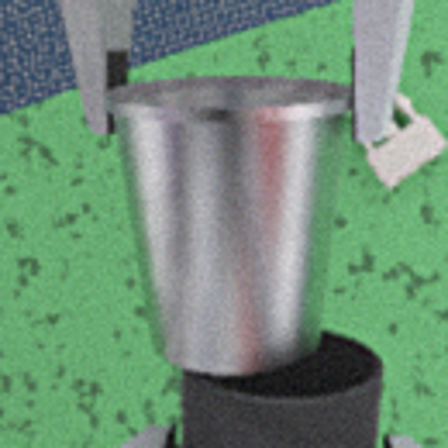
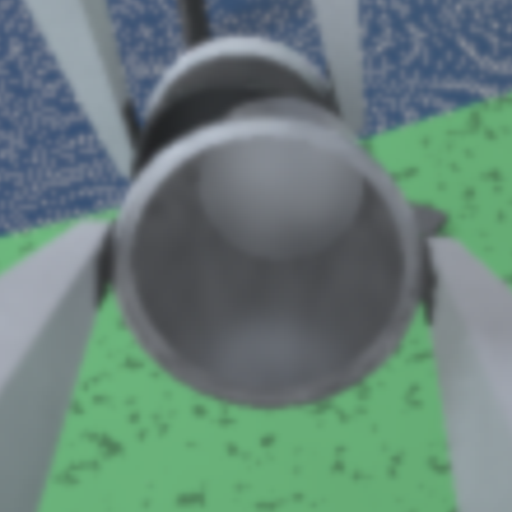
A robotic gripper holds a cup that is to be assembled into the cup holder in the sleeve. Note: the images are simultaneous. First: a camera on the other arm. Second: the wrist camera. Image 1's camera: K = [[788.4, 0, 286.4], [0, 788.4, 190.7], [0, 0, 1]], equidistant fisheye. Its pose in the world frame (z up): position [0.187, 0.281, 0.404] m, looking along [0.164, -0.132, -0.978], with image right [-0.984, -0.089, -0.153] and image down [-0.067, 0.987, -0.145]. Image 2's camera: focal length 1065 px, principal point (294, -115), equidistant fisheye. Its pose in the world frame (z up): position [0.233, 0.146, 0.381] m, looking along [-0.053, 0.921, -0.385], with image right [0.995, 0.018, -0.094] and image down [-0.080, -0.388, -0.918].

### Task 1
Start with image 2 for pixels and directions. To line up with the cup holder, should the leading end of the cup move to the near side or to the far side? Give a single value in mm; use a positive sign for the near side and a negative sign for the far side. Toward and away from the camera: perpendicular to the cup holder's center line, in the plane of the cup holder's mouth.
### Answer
-2.3
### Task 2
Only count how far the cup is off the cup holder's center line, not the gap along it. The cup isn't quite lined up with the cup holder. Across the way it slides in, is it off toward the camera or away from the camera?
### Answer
toward
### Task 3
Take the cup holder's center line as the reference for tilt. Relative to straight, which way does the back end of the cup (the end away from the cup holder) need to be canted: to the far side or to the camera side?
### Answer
Far side
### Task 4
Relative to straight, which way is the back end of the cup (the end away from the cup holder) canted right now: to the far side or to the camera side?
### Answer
Camera side
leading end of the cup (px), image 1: (235, 334)
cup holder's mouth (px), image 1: (282, 358)
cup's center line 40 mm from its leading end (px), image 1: (231, 109)
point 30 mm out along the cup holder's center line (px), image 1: (289, 190)
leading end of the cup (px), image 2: (280, 182)
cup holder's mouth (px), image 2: (231, 176)
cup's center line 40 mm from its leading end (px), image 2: (267, 263)
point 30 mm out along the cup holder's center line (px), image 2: (211, 246)
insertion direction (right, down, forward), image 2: [0.05, -0.09, 1.00]
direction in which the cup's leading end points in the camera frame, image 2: [0.03, 0.00, 1.00]
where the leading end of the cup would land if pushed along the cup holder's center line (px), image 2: (281, 175)
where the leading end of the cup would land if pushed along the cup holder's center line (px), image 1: (234, 352)
